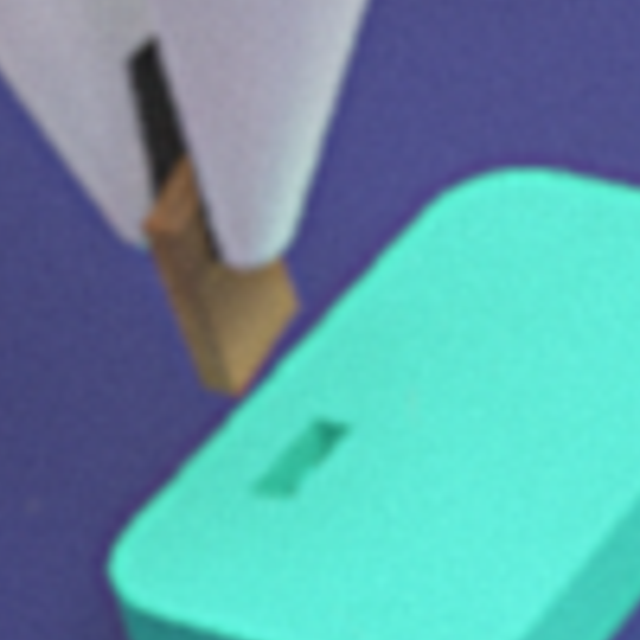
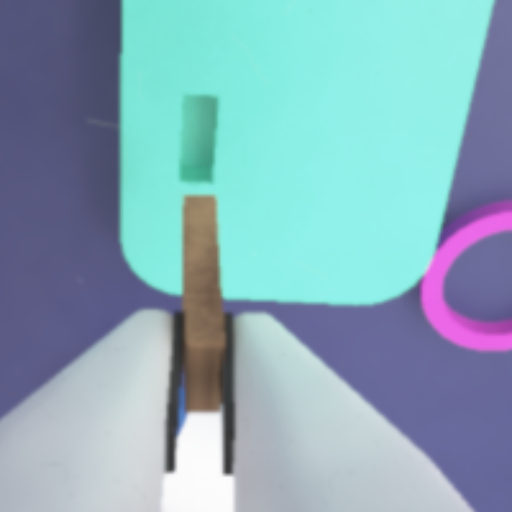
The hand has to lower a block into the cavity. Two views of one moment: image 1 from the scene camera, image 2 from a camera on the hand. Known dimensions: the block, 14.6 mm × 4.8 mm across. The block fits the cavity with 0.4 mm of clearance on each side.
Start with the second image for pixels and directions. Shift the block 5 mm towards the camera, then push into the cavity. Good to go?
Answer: No. Tilt the block's back end 2° left and 12° towards the camera, pivoting on its tip. Then make that move, and guide it straight in.
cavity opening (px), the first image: (301, 458)
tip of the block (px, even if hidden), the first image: (252, 349)
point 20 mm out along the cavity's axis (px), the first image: (271, 322)
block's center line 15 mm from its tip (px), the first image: (218, 260)
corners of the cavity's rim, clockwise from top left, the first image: (316, 416), (355, 426), (286, 502), (246, 491)
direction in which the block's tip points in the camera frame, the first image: [0.18, 0.57, 0.80]
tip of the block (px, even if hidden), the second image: (198, 230)
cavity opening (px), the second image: (198, 140)
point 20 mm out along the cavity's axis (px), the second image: (196, 202)
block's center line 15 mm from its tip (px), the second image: (201, 305)
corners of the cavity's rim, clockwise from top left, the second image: (182, 93), (219, 95), (213, 183), (178, 182)
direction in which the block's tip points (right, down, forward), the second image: [-0.03, -0.74, 0.68]
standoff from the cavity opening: 20 mm
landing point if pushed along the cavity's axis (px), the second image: (199, 167)
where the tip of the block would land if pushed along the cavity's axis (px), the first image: (282, 483)
